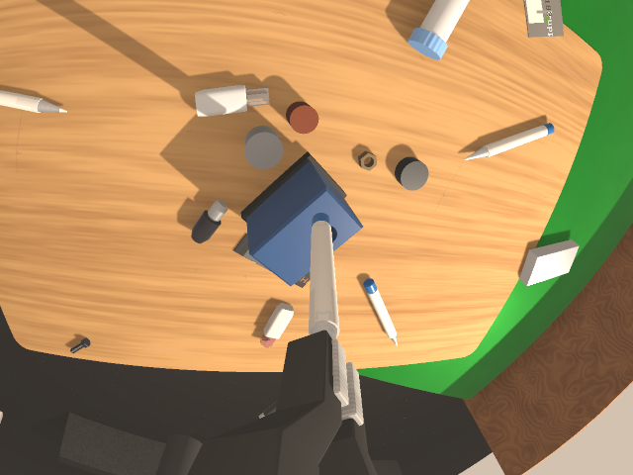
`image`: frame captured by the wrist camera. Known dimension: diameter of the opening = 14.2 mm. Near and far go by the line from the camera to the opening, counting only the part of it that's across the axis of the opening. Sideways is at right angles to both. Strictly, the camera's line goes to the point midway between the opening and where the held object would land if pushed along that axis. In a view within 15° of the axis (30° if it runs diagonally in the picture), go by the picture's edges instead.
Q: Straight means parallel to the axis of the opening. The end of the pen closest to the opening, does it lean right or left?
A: It leans right.

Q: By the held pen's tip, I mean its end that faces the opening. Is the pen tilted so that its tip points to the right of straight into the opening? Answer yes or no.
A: yes

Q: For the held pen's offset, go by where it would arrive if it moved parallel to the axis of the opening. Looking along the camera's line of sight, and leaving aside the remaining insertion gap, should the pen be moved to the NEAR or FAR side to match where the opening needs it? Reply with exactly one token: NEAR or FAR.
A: FAR

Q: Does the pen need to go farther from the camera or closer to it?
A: Farther from the camera, by 17 mm.

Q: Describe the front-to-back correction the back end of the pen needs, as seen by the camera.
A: Leaning away from the camera

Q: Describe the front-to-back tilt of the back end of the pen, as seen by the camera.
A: Leaning toward the camera

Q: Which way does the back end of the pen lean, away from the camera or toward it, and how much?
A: Toward the camera, 8 degrees.
